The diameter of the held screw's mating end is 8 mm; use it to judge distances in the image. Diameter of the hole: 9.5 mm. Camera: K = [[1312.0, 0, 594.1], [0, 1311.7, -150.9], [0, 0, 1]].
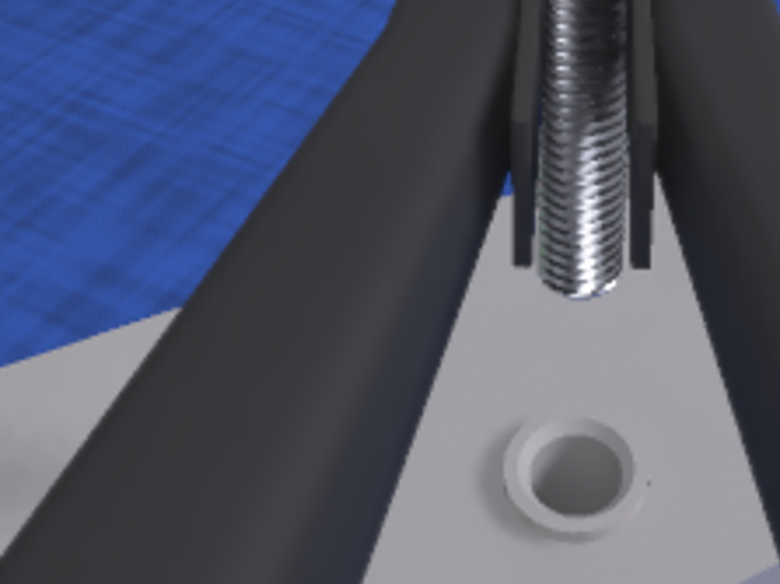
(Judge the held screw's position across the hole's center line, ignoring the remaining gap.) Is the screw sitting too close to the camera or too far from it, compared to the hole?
Too close
